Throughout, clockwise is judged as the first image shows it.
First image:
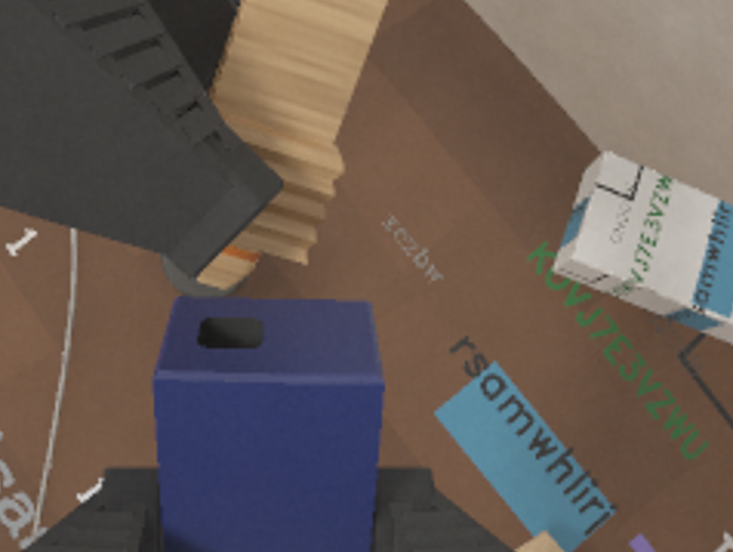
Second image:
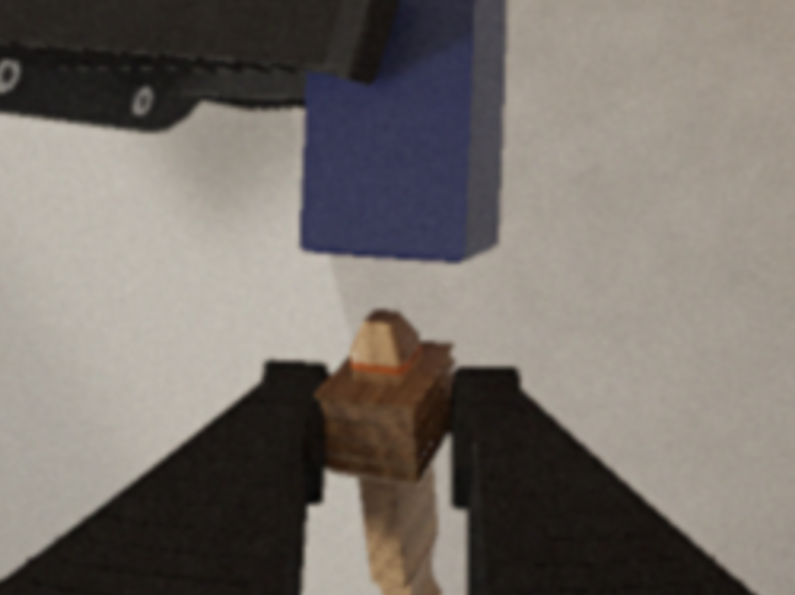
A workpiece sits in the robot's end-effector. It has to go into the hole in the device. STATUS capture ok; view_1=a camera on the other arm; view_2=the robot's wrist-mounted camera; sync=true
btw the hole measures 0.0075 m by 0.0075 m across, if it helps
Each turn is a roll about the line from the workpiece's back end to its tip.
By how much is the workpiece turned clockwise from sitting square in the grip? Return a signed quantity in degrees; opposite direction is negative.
-20
